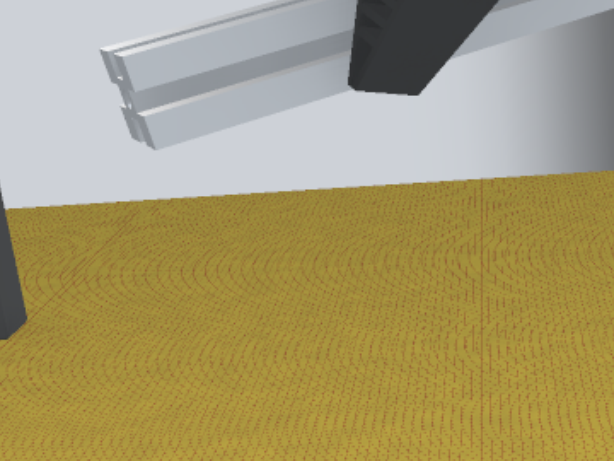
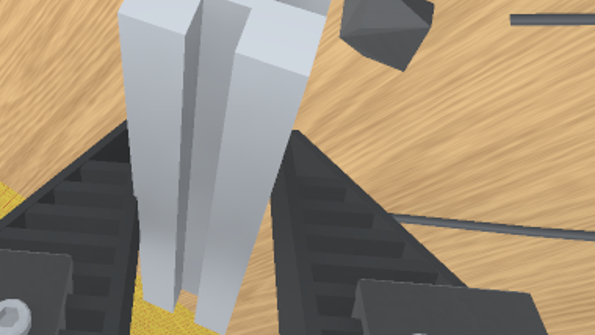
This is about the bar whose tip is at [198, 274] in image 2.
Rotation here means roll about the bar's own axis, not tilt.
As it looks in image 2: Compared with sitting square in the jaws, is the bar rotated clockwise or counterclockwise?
Clockwise

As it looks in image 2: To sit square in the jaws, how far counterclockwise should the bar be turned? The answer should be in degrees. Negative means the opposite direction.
17

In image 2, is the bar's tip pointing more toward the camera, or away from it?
Away

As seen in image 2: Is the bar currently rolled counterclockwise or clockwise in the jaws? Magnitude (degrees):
Clockwise, 17°
